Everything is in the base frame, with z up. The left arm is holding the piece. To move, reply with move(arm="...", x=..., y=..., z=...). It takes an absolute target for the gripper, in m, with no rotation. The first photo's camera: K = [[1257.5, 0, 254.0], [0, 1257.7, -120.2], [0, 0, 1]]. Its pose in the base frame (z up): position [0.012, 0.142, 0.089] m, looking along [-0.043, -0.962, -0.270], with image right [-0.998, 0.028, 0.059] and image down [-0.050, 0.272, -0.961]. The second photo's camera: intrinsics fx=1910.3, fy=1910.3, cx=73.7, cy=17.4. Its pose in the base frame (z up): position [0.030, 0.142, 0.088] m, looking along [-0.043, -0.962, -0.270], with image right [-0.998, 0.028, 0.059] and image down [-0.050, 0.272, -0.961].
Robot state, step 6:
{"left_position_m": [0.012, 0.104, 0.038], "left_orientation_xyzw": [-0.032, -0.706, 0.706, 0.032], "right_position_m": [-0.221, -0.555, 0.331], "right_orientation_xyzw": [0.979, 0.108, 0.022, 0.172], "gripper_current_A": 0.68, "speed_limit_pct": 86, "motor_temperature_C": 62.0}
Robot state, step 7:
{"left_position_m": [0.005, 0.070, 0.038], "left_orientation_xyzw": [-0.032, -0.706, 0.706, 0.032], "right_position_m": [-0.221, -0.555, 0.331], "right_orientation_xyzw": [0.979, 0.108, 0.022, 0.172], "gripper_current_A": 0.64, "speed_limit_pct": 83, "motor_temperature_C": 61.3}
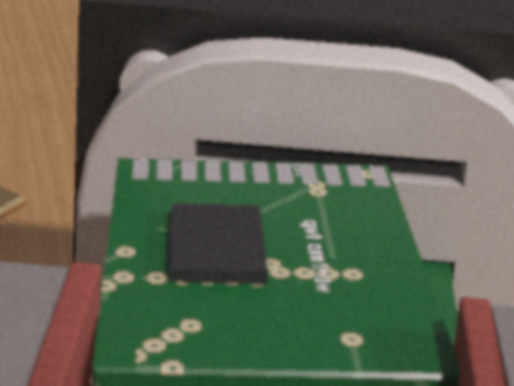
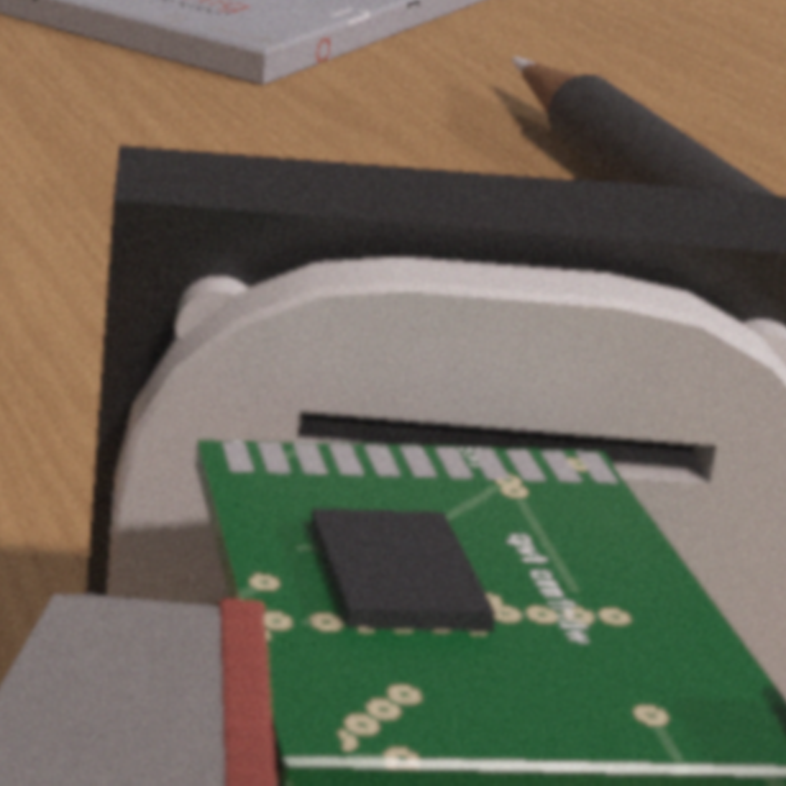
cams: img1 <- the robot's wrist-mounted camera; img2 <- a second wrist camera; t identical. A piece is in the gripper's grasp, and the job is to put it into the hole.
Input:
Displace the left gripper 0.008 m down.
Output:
move(arm="left", x=0.005, y=0.070, z=0.030)
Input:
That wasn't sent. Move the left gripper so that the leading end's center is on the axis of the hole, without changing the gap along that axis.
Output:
move(arm="left", x=-0.002, y=0.071, z=0.037)
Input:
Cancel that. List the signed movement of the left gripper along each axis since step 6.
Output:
[-0.007, -0.034, 0.000]
